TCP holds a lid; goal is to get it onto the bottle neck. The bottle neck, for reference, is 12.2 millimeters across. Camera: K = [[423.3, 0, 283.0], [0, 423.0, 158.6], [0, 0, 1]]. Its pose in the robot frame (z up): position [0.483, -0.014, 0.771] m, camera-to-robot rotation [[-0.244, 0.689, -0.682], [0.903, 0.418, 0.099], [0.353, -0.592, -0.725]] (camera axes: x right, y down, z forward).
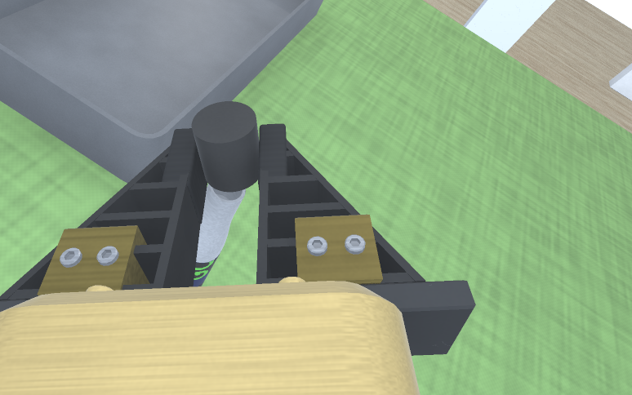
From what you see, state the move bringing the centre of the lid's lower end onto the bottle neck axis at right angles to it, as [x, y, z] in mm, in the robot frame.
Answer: [0.1, 0.5, 0.0]

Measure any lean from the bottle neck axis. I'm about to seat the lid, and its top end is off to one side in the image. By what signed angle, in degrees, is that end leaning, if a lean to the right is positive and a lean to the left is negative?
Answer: -24°

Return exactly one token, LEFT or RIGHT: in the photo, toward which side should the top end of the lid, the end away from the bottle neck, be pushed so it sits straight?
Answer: RIGHT

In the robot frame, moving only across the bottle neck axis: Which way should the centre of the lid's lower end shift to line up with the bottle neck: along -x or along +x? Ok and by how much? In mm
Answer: 0.1 mm +x

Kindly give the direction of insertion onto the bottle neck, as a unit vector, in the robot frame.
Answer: [0.00, 0.00, -1.00]

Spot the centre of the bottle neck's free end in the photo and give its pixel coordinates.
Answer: [227, 187]

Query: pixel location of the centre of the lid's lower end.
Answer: [233, 170]

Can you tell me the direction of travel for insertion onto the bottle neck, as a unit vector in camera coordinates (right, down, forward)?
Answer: [-0.35, 0.59, 0.72]

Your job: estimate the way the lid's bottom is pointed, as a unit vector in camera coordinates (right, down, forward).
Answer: [0.05, 0.70, 0.71]

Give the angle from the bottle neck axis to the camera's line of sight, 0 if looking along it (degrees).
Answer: 37

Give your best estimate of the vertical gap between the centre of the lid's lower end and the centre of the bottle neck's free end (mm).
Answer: 8.8

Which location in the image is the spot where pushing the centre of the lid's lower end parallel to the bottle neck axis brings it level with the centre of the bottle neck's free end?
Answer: [226, 186]
